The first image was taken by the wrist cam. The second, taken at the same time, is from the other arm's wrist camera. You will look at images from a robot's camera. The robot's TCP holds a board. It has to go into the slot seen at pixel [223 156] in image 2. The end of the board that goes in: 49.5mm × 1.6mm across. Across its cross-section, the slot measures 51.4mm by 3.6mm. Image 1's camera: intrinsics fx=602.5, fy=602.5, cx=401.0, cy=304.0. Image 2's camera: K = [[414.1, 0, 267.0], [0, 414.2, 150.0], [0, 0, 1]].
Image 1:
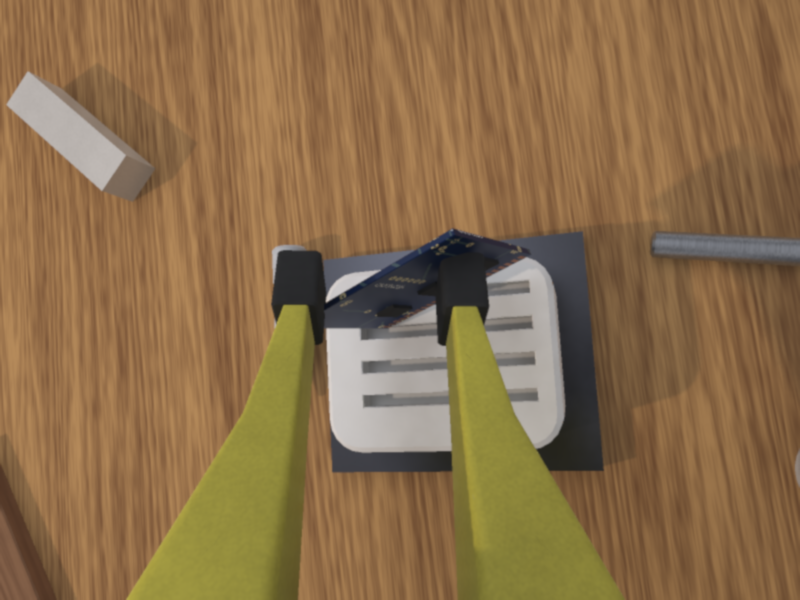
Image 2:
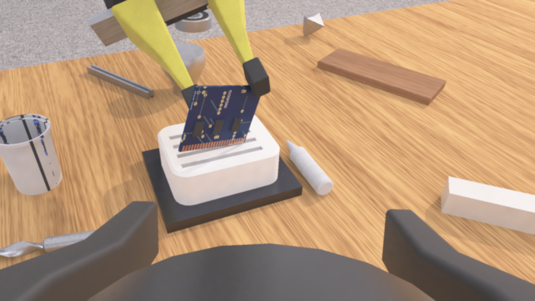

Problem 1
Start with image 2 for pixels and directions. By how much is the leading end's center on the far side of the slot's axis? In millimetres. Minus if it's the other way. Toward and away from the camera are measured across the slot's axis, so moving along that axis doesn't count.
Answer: -1
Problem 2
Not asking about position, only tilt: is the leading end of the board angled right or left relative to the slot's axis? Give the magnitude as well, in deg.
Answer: left, 17°
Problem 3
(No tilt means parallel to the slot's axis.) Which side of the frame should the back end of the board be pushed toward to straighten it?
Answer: Left
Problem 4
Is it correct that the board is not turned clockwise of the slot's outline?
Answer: Yes
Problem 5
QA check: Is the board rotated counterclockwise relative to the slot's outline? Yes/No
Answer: Yes
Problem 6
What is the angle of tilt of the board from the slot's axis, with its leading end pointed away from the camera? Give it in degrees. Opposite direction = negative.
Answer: -7
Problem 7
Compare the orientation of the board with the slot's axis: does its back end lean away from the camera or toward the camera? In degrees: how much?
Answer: away, 7°
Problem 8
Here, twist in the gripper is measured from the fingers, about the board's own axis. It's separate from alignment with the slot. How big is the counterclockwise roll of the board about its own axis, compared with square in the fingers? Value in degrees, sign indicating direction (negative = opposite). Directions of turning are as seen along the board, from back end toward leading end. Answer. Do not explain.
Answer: 23
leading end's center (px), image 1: [453, 291]
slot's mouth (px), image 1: [440, 294]
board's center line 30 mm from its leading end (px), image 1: [390, 285]
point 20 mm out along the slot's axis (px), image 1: [424, 286]
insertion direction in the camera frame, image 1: [0.28, 0.09, 0.96]
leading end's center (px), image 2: [213, 146]
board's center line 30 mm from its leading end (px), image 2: [227, 101]
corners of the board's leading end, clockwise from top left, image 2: [178, 150], [242, 141], [243, 142], [180, 152]
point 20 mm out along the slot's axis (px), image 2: [222, 129]
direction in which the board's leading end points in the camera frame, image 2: [-0.32, 0.84, 0.45]
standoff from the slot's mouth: 8 mm
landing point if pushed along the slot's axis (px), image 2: [214, 157]
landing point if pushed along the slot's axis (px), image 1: [459, 295]
